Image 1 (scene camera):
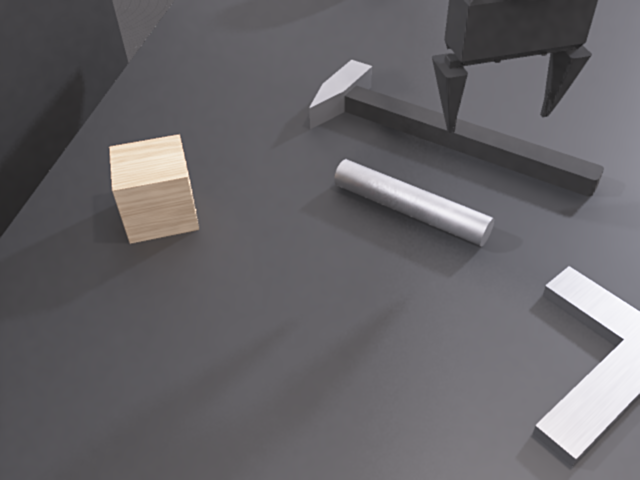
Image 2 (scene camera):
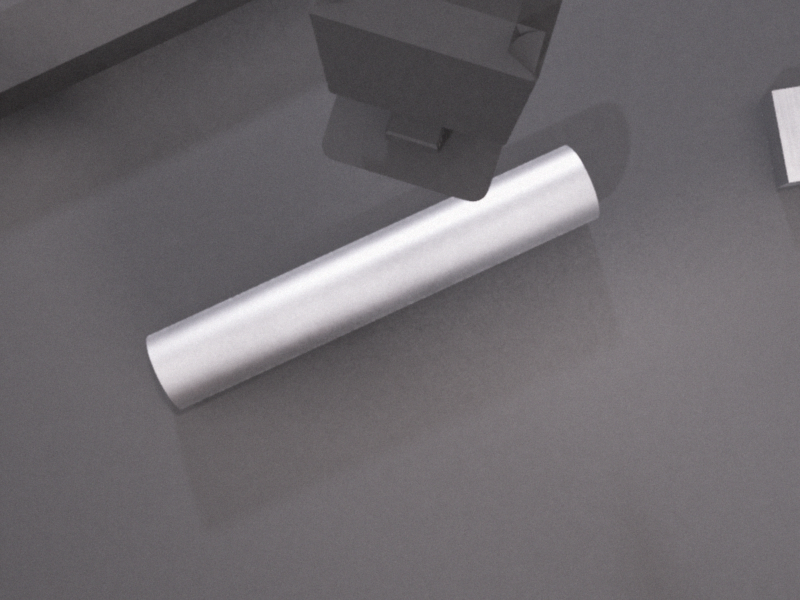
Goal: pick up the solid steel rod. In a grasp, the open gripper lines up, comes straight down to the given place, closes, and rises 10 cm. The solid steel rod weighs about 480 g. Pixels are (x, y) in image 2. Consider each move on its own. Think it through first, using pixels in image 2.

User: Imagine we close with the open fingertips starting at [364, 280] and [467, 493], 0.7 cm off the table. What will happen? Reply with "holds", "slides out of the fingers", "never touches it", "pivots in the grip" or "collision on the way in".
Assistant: Way in: a finger hits the solid steel rod at [356, 276].
Answer: collision on the way in

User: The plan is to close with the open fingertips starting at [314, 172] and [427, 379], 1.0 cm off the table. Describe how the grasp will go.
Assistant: Way in: clear.
The fingers overlap it by 1.4 cm from their tips.
Width at the pads: 2.3 cm
Once gripped, the pads press on it head-on.
Weight: about 480 g
Center of mass: [374, 276], 0.1 cm horizontally from the middle of where it's gripped
The pads can hold that.
Answer: It's held firmly, and lifts cleanly.

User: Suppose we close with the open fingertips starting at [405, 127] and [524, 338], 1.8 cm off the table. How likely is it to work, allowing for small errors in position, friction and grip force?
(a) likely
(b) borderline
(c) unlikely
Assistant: Way in: clear.
The fingers overlap it by 0.5 cm from their tips.
They meet a corner or a slope.
That's too steep for friction to hold.
Answer: c

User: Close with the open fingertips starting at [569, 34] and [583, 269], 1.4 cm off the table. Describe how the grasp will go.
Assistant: Way in: clear.
The fingers overlap it by 1.0 cm from their tips.
They meet a corner or a slope.
That's too steep for friction to hold.
Answer: It slips out as the fingers close.

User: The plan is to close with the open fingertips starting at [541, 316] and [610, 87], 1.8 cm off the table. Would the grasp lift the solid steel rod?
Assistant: Way in: clear.
The fingers overlap it by 0.6 cm from their tips.
They meet a corner or a slope.
That's too steep for friction to hold.
Answer: No.

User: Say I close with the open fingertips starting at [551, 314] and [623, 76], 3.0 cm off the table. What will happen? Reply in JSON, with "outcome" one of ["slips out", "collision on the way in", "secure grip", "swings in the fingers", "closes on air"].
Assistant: Way in: clear.
Between the pads: nothing. They close 0.6 cm short of it.
Answer: {"outcome": "closes on air"}
